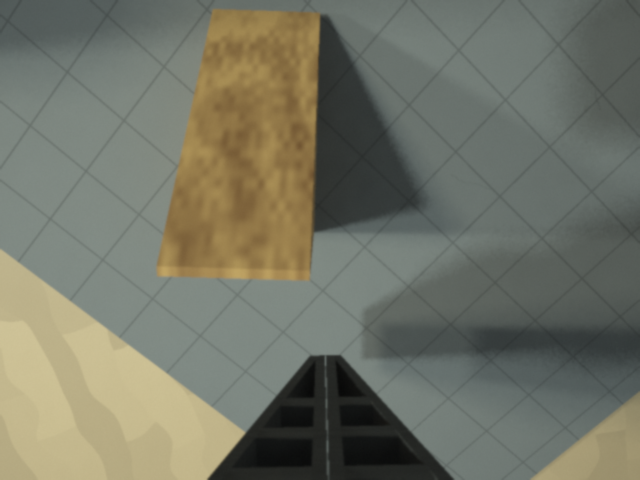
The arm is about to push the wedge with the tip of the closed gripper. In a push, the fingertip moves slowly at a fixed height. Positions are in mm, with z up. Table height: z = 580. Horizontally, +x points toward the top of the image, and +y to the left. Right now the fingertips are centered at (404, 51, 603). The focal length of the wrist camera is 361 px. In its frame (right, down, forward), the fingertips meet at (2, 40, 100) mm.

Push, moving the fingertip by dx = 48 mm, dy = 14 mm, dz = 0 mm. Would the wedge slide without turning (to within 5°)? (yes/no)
yes
